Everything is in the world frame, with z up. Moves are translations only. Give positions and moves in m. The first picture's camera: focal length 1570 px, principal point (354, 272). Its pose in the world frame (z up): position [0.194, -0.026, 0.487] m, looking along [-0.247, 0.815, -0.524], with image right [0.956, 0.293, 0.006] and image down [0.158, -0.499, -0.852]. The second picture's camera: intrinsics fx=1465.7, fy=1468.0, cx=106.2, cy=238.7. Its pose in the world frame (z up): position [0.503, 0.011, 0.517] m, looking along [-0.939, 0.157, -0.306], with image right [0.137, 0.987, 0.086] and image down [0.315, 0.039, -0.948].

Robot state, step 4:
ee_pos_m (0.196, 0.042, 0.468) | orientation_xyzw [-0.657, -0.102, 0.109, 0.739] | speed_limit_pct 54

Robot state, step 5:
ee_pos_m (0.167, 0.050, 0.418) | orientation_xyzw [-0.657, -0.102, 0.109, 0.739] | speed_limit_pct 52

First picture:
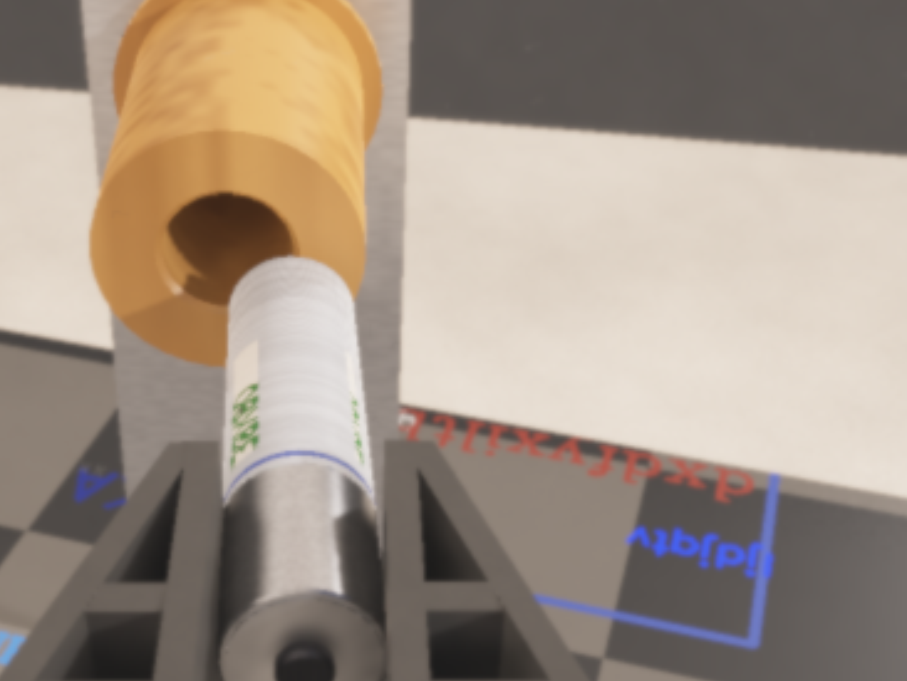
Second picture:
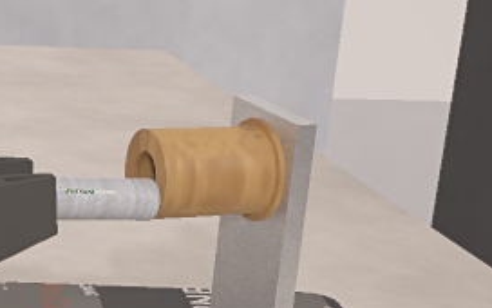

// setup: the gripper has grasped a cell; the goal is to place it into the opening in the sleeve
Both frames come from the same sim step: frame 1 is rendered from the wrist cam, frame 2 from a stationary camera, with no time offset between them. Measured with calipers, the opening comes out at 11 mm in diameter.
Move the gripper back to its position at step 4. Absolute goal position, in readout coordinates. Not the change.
(0.196, 0.042, 0.468)

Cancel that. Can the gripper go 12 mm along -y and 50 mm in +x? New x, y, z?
(0.217, 0.038, 0.418)

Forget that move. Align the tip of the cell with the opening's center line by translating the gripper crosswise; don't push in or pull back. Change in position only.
(-0.005, -0.002, 0.005)
